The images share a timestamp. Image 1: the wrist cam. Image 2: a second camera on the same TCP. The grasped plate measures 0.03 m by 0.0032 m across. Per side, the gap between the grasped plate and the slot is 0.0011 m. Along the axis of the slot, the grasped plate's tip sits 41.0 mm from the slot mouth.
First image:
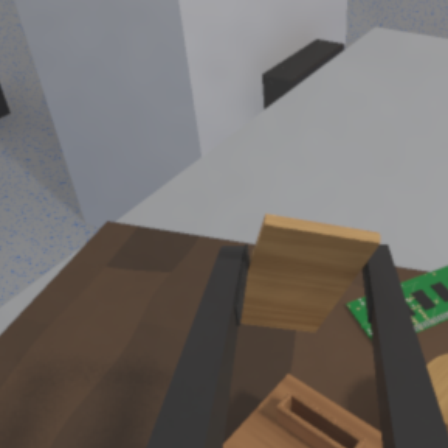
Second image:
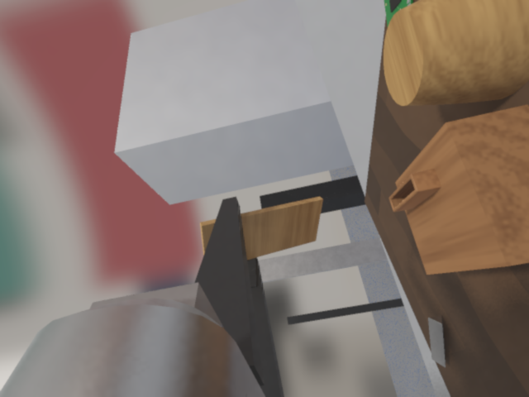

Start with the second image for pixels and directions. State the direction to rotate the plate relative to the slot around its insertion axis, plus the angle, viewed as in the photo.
clockwise, 37°

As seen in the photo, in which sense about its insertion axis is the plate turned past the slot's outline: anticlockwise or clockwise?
anticlockwise

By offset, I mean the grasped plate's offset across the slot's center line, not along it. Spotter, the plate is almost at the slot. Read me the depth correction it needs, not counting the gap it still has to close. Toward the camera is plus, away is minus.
+20 mm

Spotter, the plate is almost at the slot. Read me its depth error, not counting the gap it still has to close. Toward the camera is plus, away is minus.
-20 mm

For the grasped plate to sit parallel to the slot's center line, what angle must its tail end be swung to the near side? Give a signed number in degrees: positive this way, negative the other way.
-25

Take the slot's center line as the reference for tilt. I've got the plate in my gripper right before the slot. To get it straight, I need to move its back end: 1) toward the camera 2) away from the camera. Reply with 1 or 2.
2
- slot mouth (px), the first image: (319, 422)
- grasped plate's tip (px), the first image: (274, 323)
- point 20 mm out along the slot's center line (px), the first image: (320, 390)
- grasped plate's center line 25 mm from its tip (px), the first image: (288, 295)
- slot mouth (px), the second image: (401, 195)
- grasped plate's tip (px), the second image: (318, 219)
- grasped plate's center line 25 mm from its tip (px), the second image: (279, 229)
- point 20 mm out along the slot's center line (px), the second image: (360, 203)
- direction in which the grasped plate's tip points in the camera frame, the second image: [0.92, -0.19, 0.34]
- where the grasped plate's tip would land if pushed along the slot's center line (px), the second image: (389, 205)
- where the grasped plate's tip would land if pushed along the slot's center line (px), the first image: (279, 393)

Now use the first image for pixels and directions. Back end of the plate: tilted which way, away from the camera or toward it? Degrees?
Toward the camera, 22°

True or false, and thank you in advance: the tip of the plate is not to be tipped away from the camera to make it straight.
True
